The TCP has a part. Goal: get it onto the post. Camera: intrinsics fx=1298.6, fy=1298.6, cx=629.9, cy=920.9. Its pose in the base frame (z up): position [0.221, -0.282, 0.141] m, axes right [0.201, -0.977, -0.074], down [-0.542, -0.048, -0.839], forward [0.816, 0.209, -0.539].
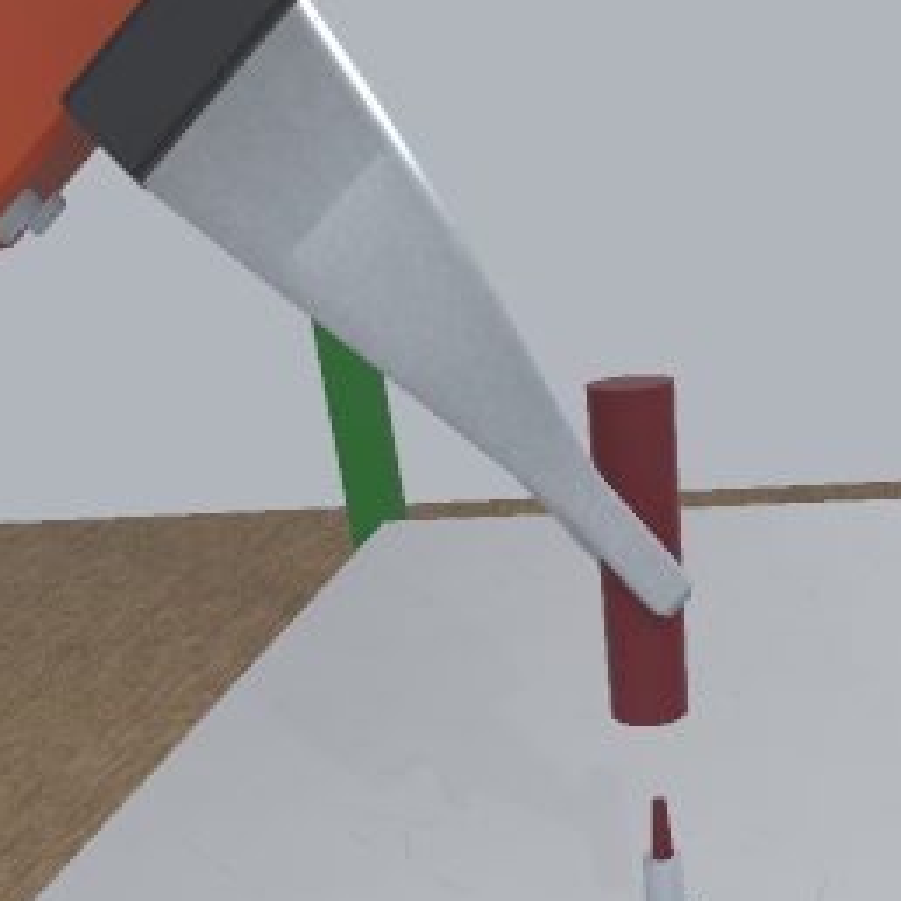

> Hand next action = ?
It's lined up and straight, so push it straight on.
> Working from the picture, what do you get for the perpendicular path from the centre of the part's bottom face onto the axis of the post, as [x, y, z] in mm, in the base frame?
[0.2, -0.4, 0.0]
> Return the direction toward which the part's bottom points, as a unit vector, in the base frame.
[-0.03, 0.00, -1.00]
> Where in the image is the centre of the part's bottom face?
(649, 712)
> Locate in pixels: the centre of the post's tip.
(658, 800)
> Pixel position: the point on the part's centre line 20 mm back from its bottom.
(640, 558)
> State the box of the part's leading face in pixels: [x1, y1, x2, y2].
[610, 698, 688, 728]
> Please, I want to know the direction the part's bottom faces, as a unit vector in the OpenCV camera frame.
[0.06, 0.86, 0.51]
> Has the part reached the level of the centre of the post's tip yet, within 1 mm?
No
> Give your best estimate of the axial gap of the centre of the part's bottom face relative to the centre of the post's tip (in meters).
0.0128 m
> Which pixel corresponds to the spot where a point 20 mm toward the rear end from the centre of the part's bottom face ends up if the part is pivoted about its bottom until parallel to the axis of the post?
(638, 560)
